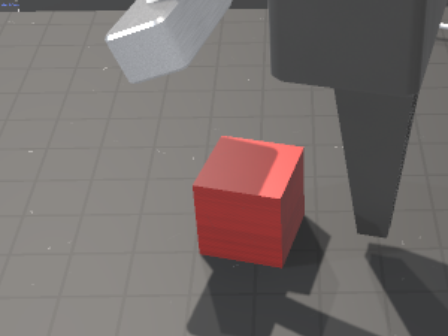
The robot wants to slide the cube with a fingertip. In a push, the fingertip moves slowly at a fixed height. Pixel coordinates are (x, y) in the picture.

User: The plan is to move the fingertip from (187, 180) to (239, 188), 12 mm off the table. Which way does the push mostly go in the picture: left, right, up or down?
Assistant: right

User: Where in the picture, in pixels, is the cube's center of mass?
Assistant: (251, 200)

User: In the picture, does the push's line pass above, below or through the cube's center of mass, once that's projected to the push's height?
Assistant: Above it

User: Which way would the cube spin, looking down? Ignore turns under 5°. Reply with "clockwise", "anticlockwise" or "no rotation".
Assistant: clockwise
